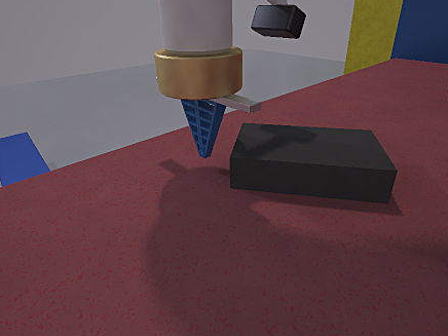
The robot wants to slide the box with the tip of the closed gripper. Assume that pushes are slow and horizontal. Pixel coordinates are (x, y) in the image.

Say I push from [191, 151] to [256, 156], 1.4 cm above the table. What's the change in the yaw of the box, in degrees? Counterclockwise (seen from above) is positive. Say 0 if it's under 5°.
0
